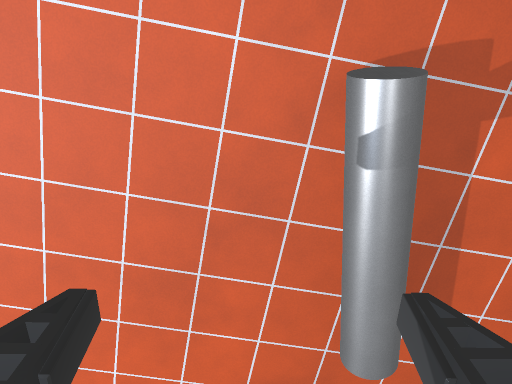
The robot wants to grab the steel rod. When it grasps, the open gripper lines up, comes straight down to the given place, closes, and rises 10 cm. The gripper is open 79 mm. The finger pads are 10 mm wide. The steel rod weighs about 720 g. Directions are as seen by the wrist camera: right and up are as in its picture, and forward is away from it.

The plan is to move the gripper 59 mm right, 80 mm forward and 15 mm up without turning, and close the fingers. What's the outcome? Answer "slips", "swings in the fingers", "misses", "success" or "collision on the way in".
success

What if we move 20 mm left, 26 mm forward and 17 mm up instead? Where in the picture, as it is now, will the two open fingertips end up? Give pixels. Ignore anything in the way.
(69, 231) and (311, 234)

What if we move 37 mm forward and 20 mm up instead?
(139, 218) and (362, 221)

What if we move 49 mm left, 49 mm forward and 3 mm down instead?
(18, 277) and (227, 280)
